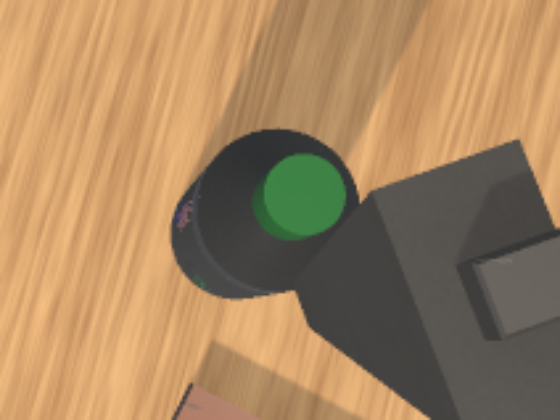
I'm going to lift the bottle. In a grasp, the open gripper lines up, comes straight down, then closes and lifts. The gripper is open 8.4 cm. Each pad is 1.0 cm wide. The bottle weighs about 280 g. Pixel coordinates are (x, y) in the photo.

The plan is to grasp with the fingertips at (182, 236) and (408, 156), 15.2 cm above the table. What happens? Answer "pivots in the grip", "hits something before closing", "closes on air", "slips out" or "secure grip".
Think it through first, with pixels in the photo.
Way in: clear.
The fingers overlap it by 0.4 cm from their tips.
Width at the pads: 2.7 cm
Once gripped, the pads press on it head-on.
Weight: about 280 g
Center of mass: (258, 221), 0.1 cm horizontally from the middle of where it's gripped
The pads can hold that.
Answer: secure grip
